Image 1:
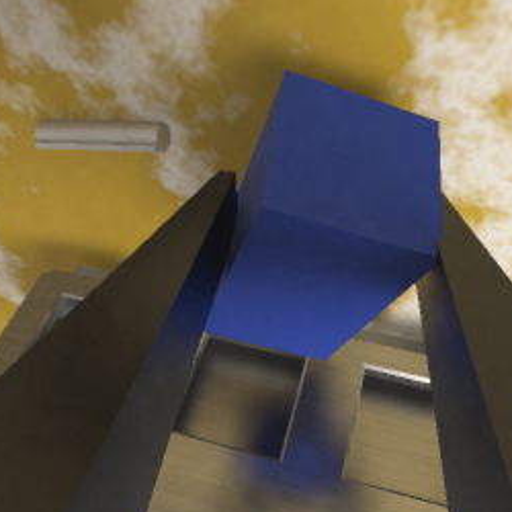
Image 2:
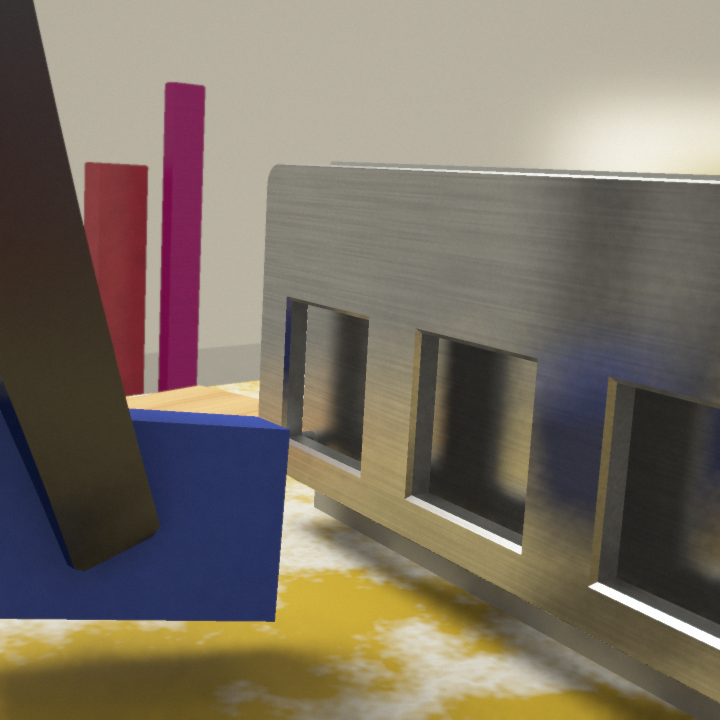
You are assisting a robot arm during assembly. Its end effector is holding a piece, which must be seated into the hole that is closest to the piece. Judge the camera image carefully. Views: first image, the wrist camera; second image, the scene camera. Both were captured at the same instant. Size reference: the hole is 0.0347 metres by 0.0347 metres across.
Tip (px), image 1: (273, 289)
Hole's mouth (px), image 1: (240, 388)
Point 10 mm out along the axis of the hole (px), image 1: (238, 374)
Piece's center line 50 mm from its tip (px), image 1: (346, 179)
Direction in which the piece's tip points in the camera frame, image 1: [-0.29, 0.47, 0.83]
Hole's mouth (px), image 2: (465, 434)
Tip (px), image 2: (265, 510)
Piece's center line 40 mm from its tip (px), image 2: (36, 502)
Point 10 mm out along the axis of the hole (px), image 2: (424, 439)
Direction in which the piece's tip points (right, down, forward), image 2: [0.96, 0.08, 0.27]
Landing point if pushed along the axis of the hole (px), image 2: (436, 486)
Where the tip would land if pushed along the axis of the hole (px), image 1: (275, 359)

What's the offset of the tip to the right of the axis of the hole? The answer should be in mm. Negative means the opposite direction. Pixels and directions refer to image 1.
+12

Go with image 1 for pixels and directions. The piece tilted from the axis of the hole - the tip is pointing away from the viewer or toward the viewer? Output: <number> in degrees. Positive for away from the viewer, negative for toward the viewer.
+11

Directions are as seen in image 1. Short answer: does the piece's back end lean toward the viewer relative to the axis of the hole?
Yes

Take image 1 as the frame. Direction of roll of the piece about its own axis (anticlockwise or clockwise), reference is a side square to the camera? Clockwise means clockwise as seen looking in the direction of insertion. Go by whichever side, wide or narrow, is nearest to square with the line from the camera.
Anticlockwise

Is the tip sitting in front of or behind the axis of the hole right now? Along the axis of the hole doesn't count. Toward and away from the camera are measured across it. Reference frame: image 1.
Behind

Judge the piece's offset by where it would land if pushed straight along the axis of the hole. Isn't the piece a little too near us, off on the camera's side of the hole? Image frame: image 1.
No

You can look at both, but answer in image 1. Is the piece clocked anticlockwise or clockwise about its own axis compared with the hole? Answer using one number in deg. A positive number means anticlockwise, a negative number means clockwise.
+9

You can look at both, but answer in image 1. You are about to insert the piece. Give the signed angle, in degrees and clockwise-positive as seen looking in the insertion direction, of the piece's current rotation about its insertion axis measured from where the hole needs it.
-9°

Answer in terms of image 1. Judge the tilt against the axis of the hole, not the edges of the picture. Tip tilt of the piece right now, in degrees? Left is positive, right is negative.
+16°

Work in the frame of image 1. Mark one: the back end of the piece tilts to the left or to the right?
right

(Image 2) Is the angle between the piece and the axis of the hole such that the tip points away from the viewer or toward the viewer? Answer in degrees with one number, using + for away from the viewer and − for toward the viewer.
-17

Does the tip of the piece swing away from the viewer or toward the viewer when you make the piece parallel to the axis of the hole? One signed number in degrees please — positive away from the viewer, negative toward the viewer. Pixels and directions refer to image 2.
+17
